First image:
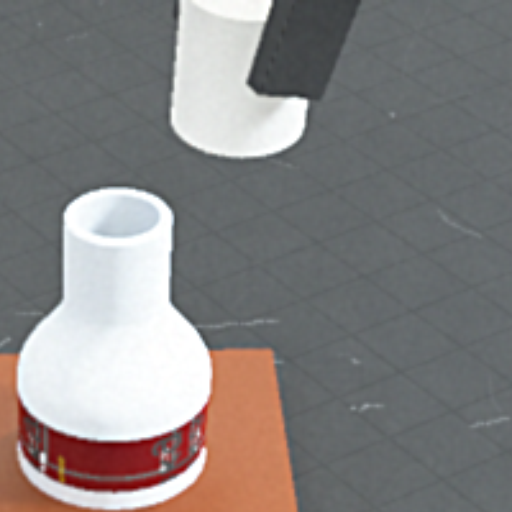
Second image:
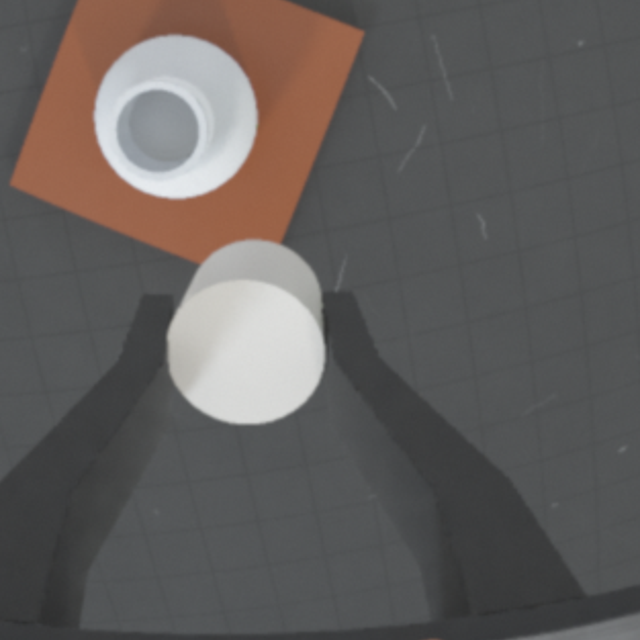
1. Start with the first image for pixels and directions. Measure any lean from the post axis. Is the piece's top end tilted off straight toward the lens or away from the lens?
Toward the lens, 3 degrees.

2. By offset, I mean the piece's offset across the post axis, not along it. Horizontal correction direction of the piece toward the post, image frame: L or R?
L

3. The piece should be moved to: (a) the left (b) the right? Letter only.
a

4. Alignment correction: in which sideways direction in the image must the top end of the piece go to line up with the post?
Left

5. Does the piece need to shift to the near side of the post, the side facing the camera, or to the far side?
near

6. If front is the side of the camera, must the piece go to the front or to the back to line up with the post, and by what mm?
To the front, 32.4 mm.

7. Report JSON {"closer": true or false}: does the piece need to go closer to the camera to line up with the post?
{"closer": true}
